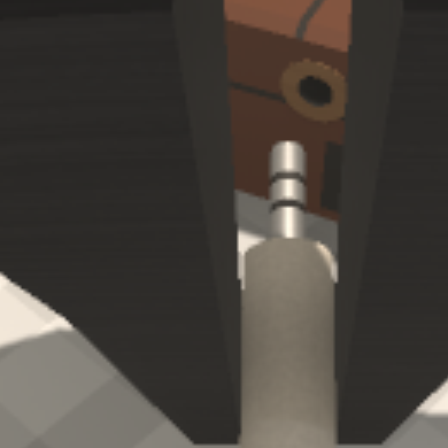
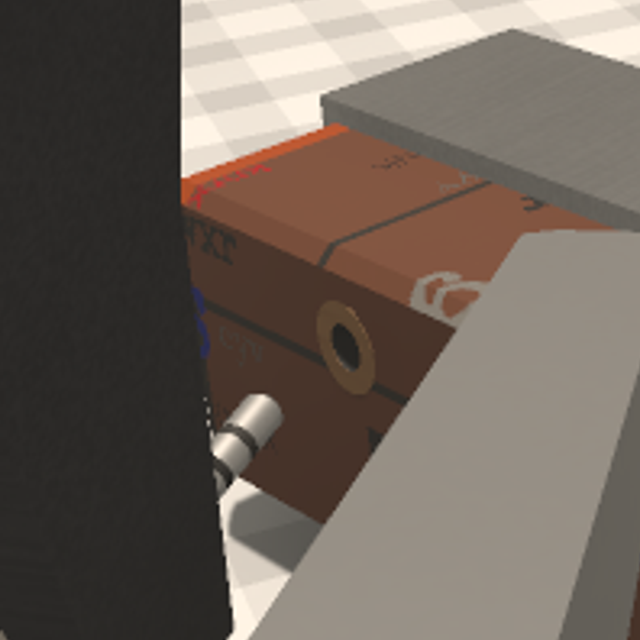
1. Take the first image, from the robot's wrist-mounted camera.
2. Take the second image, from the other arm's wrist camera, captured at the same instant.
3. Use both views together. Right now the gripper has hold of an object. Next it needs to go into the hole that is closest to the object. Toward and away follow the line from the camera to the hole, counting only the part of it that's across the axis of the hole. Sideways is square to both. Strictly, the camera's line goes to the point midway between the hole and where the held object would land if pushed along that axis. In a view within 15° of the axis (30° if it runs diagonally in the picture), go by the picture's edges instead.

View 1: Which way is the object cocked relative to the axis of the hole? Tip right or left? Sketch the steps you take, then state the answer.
Tip at [287, 147]
30 mm back along its center line: [288, 405]
If it were straight, that would be at [163, 346]
The difference has a component of 139.3 px right
At about 10.61 px/mm, that's 139.3 / 10.61 = 13.1 mm
Its tail end leans asin(13.1 / 30) = 26° that way, so its tip points left
Answer: left
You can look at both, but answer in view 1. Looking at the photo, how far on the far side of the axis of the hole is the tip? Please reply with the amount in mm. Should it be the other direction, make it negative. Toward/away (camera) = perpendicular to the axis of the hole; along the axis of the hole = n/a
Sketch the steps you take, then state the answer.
View 1: tip at [287, 147], hole at [315, 91]
View 2: tip at [267, 406], hole at [345, 347]
Let g be the gap along the axis, d the offset away from view 1's camera, and s the offset to the right in view 1
s ≈ 0.8 mm
In view 1 it looks 6.7 mm out along the axis: 0.68 g + 0.74 d = 6.7
In view 2 it looks 1.8 mm across the axis (down is positive): 0.65 d + 0.76 s = 1.8
Solving: g = 7.9 mm, d = 1.8 mm
Answer: 1.8
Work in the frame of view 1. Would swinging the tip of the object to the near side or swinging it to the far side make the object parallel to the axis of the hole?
far side
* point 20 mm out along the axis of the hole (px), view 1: [241, 205]
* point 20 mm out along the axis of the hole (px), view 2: [126, 442]
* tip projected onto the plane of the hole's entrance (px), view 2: [348, 370]
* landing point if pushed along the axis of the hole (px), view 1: [314, 105]
